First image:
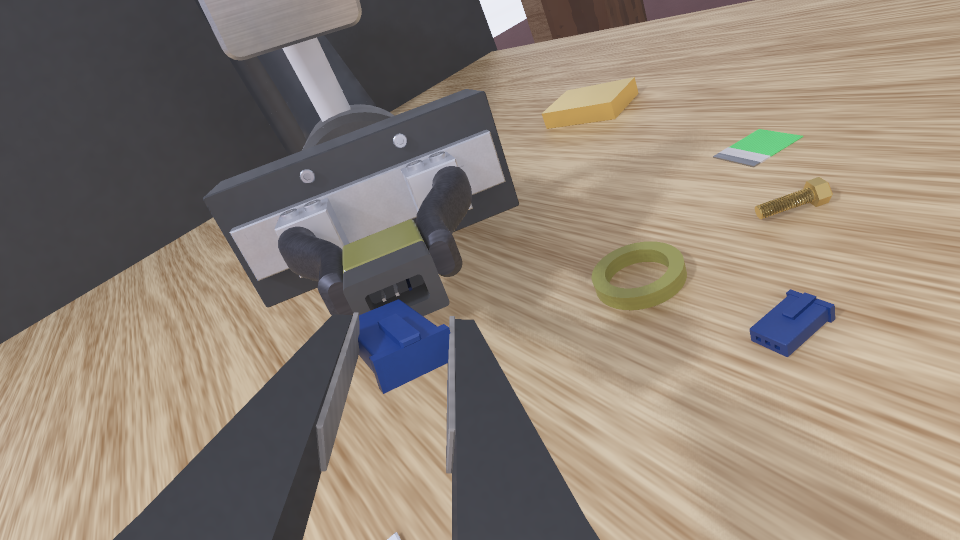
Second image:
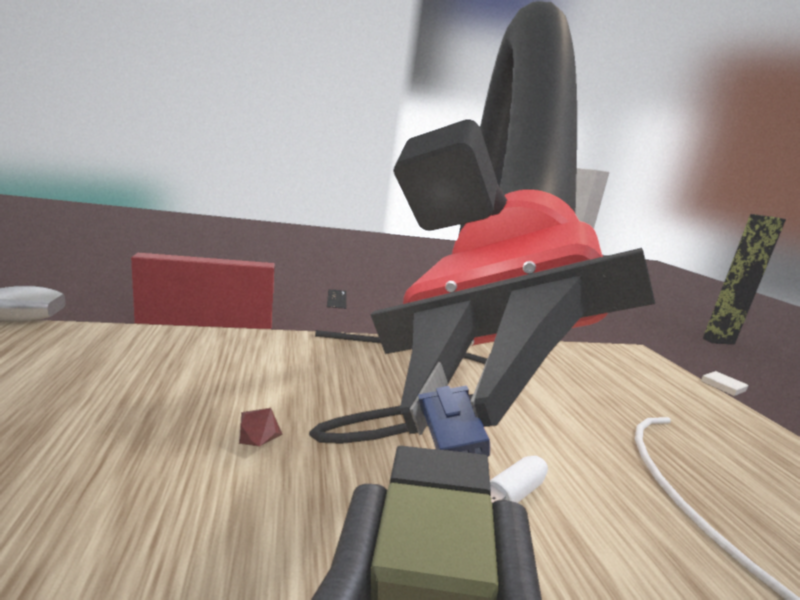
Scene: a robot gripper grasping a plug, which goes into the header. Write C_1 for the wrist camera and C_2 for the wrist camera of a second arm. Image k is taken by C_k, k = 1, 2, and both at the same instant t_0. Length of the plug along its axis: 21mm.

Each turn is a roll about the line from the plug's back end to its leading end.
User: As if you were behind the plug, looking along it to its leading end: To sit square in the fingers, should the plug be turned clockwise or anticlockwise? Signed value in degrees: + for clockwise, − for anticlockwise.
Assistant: +18

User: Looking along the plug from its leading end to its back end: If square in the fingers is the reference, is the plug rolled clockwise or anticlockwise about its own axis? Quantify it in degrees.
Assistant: Clockwise, 18°

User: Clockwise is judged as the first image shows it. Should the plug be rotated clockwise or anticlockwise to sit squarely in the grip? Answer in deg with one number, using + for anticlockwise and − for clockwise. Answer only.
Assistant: -18

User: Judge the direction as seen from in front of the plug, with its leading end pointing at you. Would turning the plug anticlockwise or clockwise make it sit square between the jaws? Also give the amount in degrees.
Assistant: Anticlockwise, 18°
